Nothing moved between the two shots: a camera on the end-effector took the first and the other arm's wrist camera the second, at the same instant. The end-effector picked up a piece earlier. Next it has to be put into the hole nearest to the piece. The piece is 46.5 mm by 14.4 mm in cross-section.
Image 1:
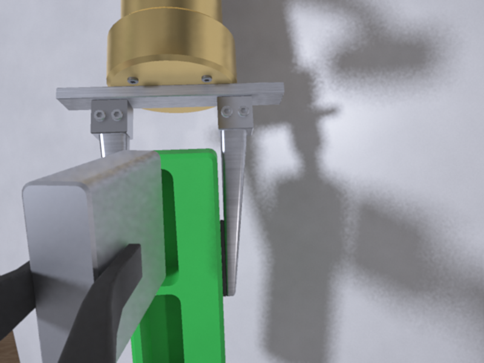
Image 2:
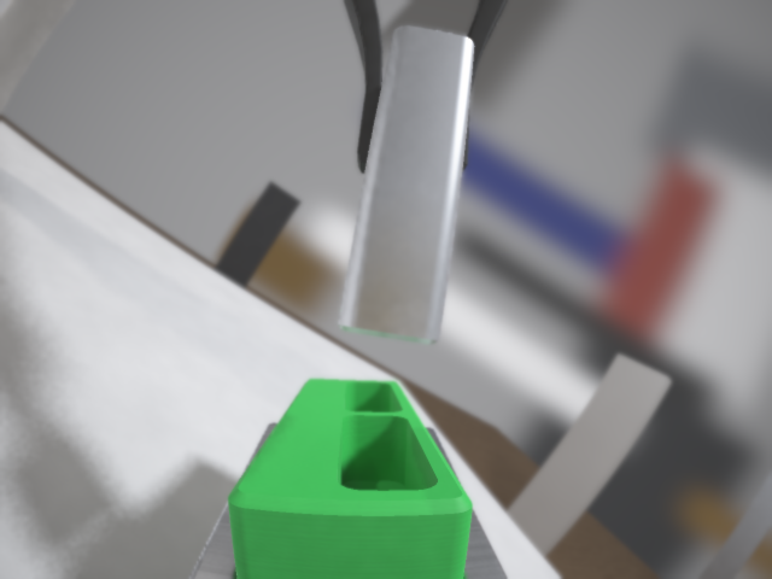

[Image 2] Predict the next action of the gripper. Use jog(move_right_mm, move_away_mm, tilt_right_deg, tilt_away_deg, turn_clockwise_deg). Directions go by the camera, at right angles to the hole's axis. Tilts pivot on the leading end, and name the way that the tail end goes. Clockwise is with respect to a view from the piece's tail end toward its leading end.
jog(0.4, 12.0, -7, -2, -2)
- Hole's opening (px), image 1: (154, 229)
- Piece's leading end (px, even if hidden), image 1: (142, 217)
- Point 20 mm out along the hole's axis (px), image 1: (145, 245)
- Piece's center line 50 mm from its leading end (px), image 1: (68, 287)
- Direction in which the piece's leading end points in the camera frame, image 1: [0.06, -0.20, 0.98]
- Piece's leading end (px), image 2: (382, 334)
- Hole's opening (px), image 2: (380, 443)
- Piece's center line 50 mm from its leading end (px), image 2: (418, 101)
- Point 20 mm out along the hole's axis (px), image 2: (383, 357)
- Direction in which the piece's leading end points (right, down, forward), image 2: [-0.16, 0.98, -0.09]
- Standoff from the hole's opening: 26 mm
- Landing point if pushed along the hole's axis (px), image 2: (377, 462)
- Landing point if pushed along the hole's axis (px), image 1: (155, 201)
